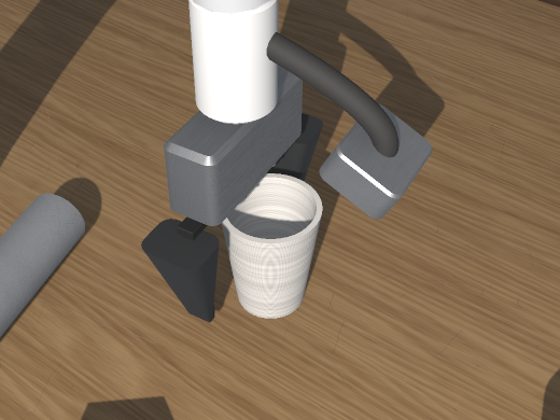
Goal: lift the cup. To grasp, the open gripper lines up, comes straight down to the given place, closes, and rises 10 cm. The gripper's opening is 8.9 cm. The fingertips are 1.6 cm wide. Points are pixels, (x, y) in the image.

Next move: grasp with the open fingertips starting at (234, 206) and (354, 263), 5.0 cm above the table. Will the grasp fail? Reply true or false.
false
